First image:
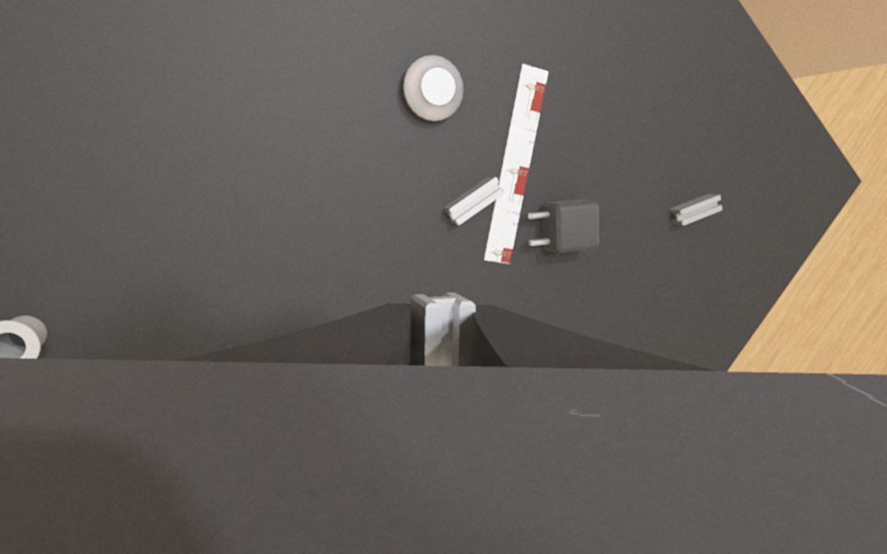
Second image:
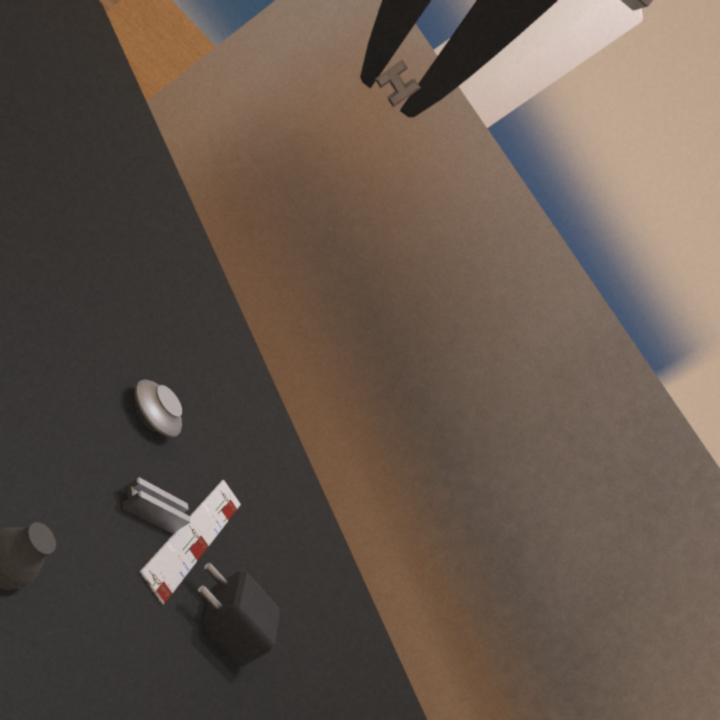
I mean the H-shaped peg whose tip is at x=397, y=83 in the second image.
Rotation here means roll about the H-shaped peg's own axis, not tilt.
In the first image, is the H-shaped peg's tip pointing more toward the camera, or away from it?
Away

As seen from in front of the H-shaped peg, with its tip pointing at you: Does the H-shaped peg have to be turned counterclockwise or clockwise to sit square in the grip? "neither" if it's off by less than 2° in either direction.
Counterclockwise
